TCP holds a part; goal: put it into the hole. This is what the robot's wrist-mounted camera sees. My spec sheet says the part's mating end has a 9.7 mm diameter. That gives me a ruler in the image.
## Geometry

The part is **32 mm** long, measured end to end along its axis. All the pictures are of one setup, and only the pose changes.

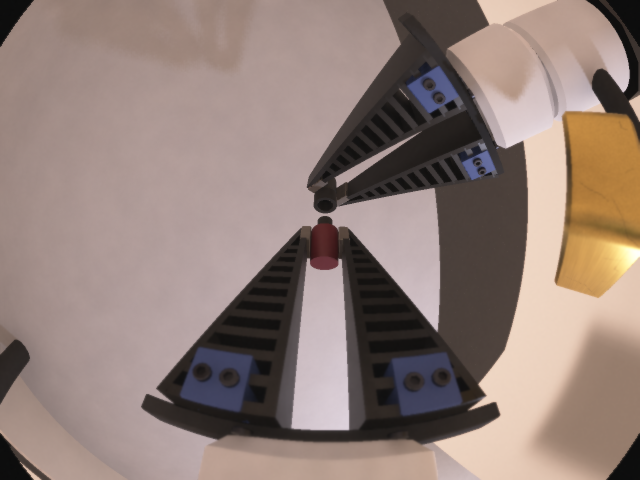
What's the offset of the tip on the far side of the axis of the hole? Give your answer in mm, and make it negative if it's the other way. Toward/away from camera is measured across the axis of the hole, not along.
0.0
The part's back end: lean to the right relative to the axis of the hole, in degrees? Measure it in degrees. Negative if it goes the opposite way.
0
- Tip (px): (325, 220)
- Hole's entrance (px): (325, 205)
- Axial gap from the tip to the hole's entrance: 13.1 mm

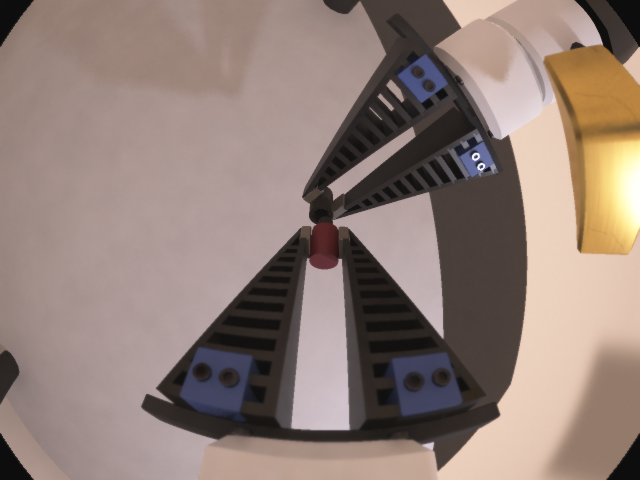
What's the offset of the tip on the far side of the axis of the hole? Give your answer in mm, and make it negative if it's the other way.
2.8
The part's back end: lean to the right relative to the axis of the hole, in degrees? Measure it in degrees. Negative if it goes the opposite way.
-1
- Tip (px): (325, 221)
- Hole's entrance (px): (321, 215)
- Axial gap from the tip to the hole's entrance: 2.4 mm

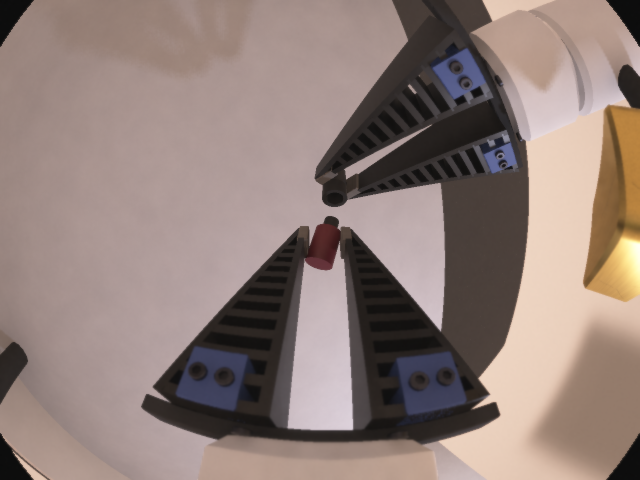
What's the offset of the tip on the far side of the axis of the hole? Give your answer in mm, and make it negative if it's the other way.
10.7
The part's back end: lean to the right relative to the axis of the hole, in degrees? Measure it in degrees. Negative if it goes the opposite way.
-14
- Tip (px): (332, 220)
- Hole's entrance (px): (334, 198)
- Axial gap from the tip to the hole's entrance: 9.0 mm

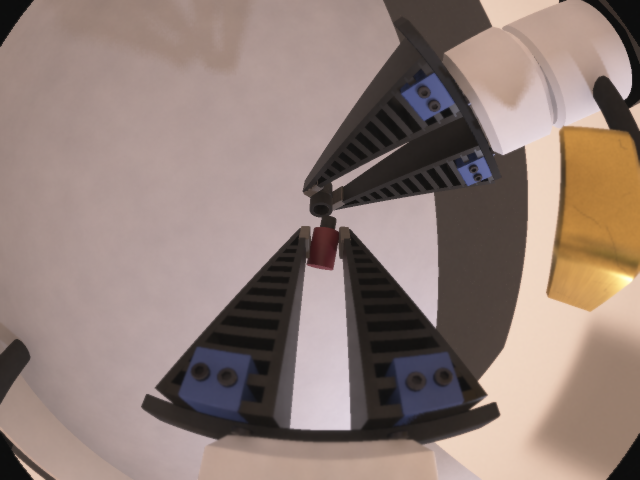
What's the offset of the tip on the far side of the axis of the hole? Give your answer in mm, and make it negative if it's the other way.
-6.7
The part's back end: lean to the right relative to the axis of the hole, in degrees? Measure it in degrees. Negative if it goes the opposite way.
-10
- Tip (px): (329, 218)
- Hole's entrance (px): (320, 210)
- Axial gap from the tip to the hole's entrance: 12.3 mm

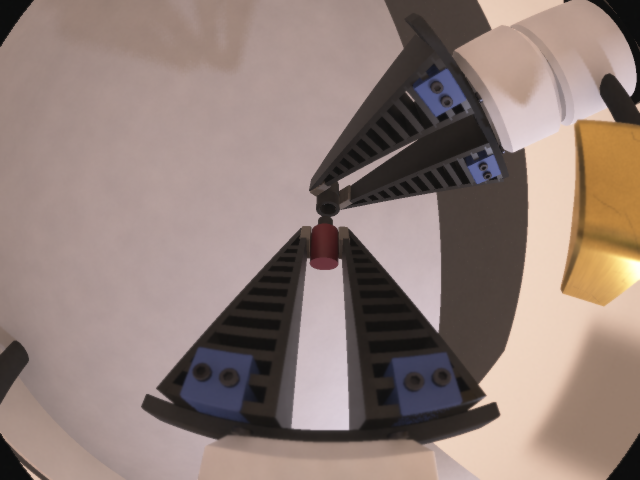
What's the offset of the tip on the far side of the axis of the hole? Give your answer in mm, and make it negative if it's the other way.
0.1
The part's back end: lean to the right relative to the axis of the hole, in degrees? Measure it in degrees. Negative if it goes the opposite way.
-1
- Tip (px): (325, 220)
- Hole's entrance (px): (327, 209)
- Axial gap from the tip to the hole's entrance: 9.3 mm

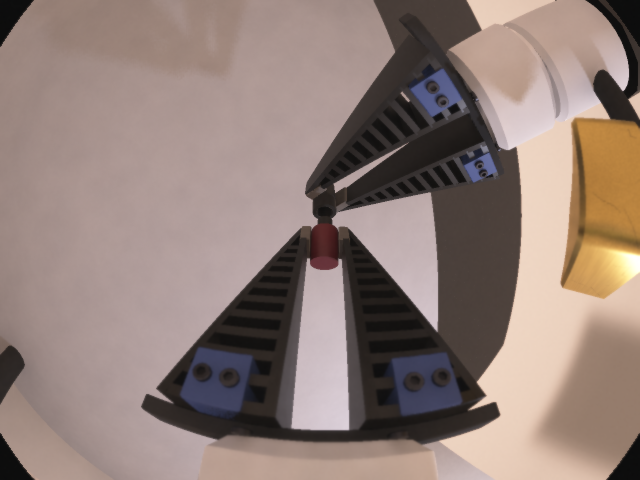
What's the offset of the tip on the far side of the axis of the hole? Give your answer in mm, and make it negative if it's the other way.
-0.1
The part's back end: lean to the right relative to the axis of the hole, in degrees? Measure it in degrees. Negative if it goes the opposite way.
-2
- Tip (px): (325, 220)
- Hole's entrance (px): (324, 212)
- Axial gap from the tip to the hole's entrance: 7.1 mm

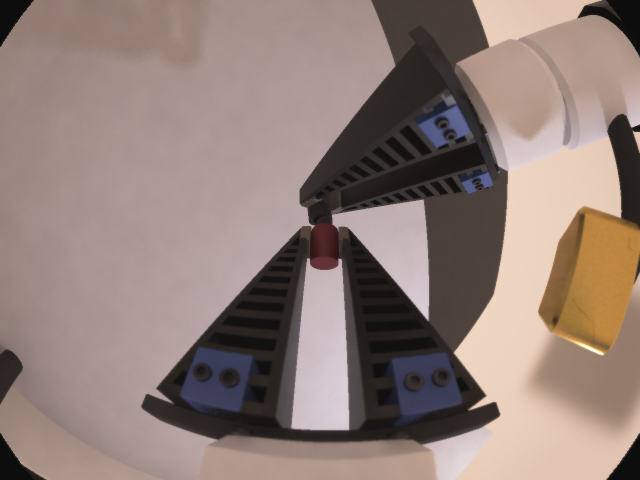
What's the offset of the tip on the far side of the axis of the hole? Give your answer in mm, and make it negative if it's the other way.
-5.0
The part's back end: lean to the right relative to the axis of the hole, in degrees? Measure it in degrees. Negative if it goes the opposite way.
-7
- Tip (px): (325, 220)
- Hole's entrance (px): (320, 220)
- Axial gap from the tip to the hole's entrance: 3.2 mm

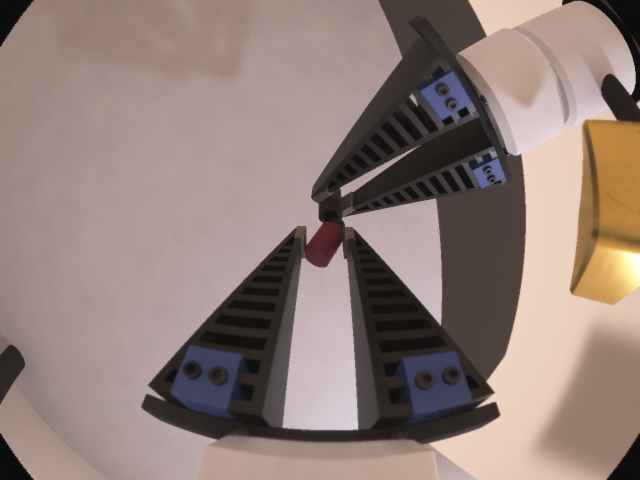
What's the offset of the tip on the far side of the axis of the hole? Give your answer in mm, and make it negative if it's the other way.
1.7
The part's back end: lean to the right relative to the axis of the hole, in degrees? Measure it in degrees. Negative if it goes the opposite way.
-26
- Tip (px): (338, 223)
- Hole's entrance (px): (330, 216)
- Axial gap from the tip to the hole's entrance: 4.6 mm
